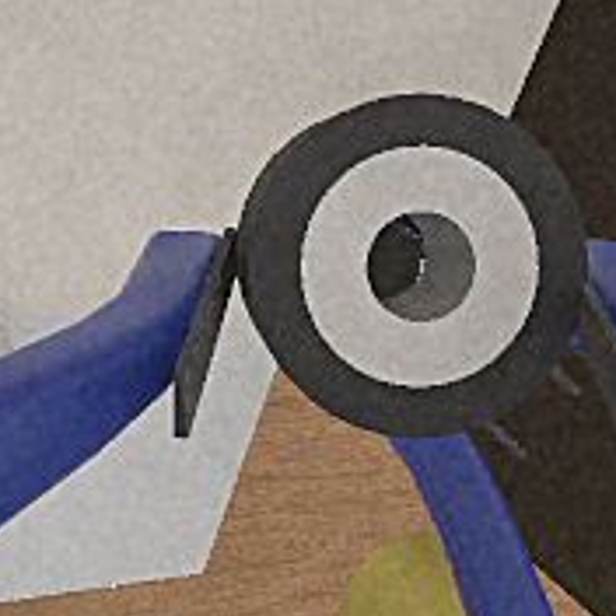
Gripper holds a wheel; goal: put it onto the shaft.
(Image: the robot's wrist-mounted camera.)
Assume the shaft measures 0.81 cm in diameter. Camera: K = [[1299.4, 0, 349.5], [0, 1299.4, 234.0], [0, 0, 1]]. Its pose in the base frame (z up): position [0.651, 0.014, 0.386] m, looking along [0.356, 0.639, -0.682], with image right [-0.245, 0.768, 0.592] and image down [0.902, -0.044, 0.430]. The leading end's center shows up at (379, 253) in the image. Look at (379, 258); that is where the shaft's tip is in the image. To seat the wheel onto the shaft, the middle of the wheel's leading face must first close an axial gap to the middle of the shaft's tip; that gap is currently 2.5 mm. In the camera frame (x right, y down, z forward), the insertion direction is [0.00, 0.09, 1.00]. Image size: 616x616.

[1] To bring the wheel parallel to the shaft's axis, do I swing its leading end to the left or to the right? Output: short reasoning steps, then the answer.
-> Leading end at (379, 253)
20 mm back along its center line: (420, 266)
If it were straight, that would be at (385, 234)
The difference has a component of 35.1 px to the right
At about 12.75 px/mm, that's 35.1 / 12.75 = 2.8 mm
Its back end leans asin(2.8 / 20) = 8° that way, so its leading end points to the left
Answer: right

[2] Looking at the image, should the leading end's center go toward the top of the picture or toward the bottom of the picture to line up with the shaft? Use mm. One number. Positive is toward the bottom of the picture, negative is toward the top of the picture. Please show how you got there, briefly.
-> Leading end at (379, 253), shaft at (379, 258)
Gap along the axis ≈ 2.5 mm
Pushed straight on, it lands at (378, 255)
Its miss has a component of 3.0 px toward the top of the picture
Scale that way ≈ 10.43 px/mm
Offset = 3.0 / 10.43 = 0.3 mm
Answer: 0.3

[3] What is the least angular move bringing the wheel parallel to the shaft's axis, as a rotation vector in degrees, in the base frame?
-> [9, -6, 0]

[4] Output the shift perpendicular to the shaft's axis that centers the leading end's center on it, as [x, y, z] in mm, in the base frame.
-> [0.2, 0.0, 0.2]

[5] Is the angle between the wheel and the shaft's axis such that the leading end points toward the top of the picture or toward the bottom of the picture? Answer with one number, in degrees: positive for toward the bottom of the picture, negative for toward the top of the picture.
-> -7
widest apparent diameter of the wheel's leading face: 288 px
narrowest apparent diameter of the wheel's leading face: 282 px
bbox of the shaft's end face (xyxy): [344, 223, 414, 293]
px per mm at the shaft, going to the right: 10.5
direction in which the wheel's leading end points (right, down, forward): [-0.14, -0.04, 0.99]
